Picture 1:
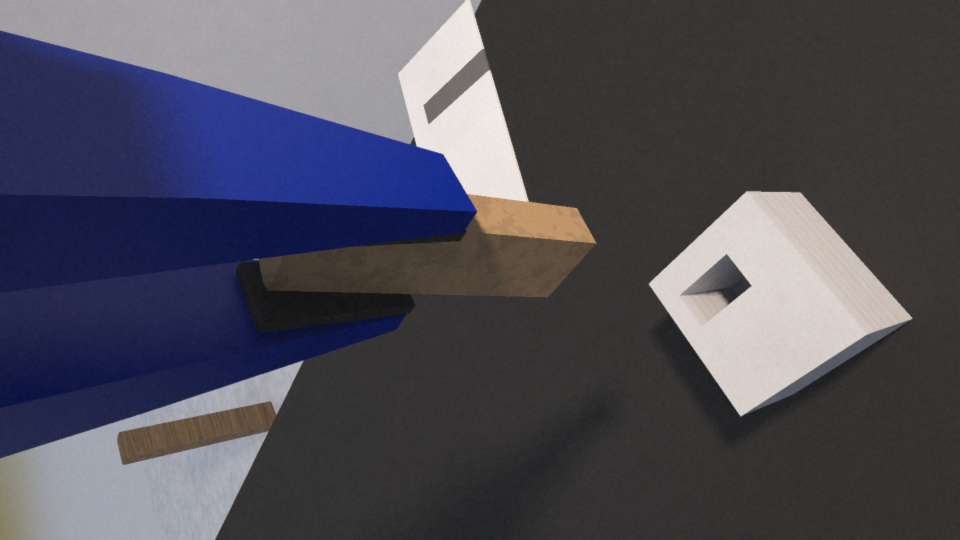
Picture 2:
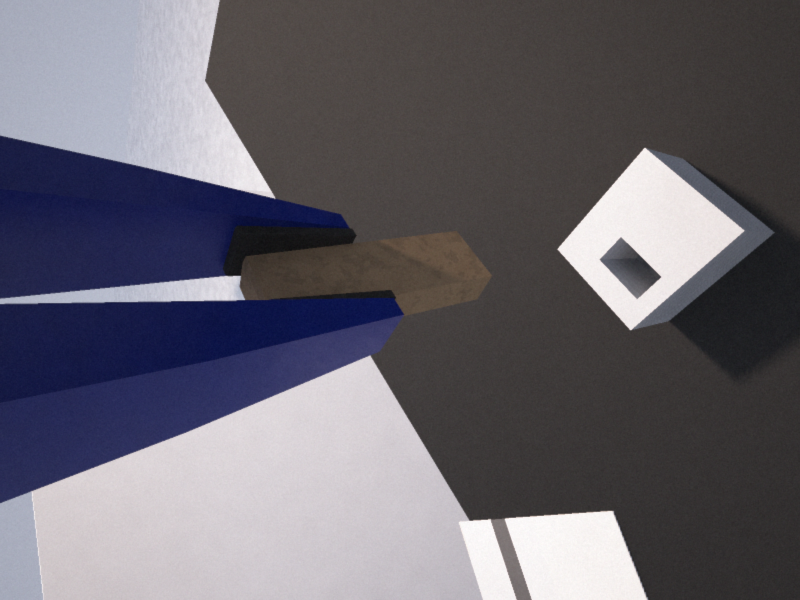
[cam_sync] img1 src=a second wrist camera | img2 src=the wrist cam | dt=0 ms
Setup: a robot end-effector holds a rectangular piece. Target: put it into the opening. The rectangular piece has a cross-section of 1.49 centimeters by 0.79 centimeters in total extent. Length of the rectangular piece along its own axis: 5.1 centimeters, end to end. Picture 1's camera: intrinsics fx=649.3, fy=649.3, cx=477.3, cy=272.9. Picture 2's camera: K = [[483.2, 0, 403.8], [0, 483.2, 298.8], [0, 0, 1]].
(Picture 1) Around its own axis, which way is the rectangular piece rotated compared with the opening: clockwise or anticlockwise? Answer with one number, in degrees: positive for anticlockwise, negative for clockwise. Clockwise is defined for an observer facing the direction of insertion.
0
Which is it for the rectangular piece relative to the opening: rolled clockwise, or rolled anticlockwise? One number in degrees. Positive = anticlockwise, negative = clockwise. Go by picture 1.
0
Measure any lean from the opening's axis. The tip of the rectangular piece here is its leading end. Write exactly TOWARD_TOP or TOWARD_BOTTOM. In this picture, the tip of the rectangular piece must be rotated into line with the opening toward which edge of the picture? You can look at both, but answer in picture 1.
TOWARD_TOP
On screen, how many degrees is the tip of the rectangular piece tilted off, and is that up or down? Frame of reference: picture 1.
7°, down
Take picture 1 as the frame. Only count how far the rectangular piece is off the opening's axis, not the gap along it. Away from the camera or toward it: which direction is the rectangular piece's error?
Toward the camera.
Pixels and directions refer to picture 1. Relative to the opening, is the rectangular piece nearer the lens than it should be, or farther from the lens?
Nearer
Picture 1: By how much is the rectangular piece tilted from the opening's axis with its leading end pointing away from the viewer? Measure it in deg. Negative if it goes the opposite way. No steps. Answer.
-5
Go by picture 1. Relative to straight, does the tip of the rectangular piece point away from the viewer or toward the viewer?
toward
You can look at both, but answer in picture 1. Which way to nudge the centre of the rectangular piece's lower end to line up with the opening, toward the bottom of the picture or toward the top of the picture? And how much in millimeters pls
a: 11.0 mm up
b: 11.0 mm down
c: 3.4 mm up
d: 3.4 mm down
b
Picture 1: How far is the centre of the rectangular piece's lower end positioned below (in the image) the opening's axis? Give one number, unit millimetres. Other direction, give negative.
-11.0
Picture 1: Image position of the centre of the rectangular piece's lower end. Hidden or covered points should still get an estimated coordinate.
(565, 254)
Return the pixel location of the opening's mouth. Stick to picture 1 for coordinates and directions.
(713, 291)
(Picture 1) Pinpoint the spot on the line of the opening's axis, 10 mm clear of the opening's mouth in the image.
(690, 294)
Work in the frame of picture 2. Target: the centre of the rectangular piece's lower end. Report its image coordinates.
(469, 264)
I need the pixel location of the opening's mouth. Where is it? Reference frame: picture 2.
(629, 267)
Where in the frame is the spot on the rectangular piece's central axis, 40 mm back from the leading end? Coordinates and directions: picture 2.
(311, 291)
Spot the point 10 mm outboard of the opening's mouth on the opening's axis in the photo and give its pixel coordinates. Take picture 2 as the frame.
(612, 269)
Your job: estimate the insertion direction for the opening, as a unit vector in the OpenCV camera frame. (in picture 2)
[0.77, -0.07, 0.64]
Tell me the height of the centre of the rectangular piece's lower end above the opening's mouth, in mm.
54.8 mm
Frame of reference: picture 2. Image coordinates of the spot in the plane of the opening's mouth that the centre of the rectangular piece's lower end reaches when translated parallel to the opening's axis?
(590, 259)
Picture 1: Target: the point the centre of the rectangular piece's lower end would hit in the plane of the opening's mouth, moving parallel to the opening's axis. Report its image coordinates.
(727, 241)
